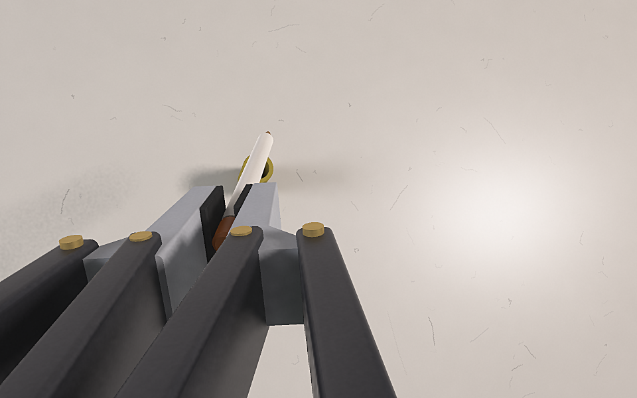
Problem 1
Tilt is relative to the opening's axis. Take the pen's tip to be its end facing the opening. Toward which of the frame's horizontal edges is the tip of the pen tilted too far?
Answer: Toward the top edge

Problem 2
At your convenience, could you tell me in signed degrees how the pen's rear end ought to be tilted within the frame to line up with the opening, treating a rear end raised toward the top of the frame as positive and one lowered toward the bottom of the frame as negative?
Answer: +31°

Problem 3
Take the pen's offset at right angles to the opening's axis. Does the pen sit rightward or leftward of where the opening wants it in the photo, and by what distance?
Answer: Leftward, 1.0 mm

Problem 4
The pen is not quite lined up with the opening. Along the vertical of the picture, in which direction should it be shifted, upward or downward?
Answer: Downward

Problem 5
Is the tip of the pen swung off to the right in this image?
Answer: Yes.

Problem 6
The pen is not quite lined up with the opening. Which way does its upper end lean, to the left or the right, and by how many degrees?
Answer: To the left, 12°

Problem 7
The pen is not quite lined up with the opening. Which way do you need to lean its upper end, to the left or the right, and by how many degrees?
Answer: To the right, 12°
